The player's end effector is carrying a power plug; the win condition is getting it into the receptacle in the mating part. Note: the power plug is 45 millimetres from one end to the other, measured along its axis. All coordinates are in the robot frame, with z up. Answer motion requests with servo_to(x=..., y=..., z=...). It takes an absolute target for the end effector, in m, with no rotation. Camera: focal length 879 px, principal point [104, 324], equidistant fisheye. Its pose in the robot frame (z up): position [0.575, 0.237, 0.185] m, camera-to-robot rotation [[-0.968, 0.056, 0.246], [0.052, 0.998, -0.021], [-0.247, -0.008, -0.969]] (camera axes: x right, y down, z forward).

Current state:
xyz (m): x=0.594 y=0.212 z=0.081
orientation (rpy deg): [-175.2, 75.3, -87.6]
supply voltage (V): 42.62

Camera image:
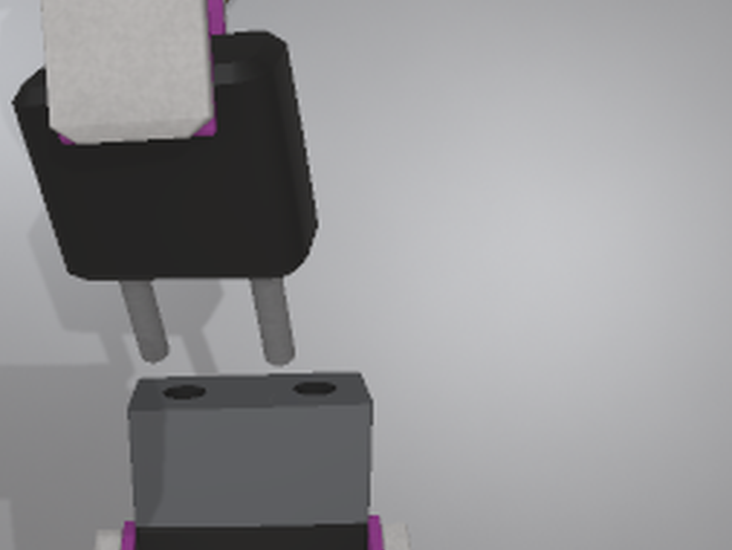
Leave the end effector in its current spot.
servo_to(x=0.594, y=0.212, z=0.081)
